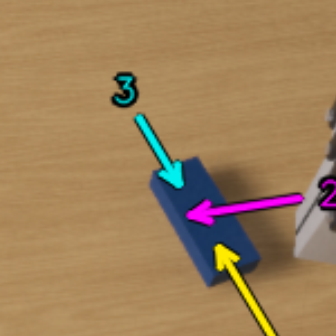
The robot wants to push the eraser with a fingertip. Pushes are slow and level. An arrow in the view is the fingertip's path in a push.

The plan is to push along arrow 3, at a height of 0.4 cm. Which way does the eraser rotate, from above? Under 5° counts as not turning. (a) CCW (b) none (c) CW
b
